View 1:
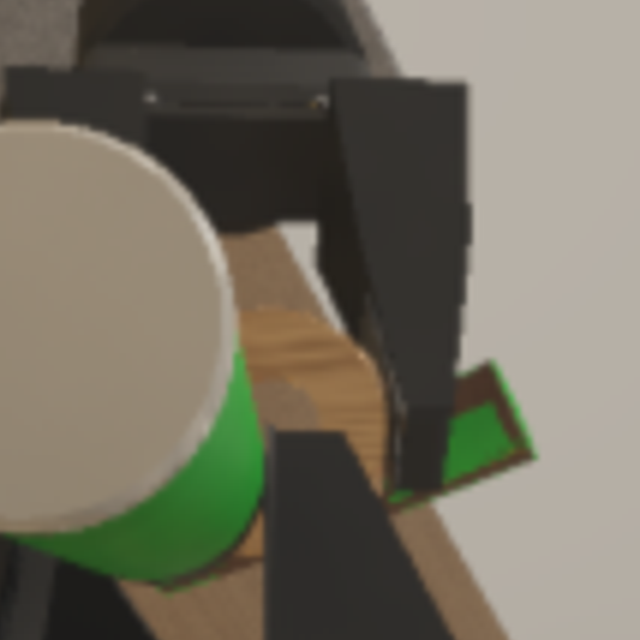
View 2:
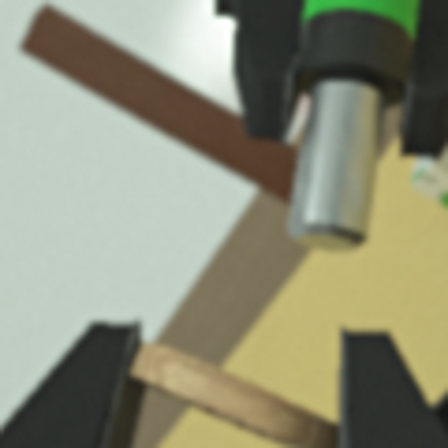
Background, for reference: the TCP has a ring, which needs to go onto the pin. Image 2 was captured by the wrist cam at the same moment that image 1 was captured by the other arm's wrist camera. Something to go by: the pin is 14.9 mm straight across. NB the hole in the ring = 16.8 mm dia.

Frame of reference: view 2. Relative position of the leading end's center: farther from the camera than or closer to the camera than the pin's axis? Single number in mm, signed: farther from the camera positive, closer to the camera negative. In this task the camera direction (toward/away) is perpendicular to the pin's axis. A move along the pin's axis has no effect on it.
-12.9
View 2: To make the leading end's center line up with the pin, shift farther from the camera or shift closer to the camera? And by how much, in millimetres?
Farther, 12.9 mm
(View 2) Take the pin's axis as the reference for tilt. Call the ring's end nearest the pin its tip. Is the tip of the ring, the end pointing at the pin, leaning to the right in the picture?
Yes
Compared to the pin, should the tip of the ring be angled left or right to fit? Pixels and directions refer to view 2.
Left.
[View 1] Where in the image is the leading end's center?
[262, 430]
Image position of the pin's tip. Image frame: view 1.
[181, 504]
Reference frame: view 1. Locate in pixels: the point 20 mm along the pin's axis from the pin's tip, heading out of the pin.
[193, 517]
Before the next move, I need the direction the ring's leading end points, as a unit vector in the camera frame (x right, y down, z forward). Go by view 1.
[-0.25, -0.39, -0.89]
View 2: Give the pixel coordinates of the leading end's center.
[244, 388]
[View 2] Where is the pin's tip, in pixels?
[326, 243]
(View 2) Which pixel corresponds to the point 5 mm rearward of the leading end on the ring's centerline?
[232, 416]
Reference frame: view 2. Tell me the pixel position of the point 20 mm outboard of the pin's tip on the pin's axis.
[310, 349]
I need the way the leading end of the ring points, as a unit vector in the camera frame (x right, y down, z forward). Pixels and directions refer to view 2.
[0.39, -0.82, 0.42]
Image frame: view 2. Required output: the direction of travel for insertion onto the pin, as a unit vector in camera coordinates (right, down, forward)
[0.15, -0.88, 0.45]
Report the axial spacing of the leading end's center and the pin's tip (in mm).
30.1 mm
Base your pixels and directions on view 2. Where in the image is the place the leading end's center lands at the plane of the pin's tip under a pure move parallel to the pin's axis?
[274, 216]
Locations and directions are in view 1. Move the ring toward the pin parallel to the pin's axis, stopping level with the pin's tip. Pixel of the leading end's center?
[255, 396]
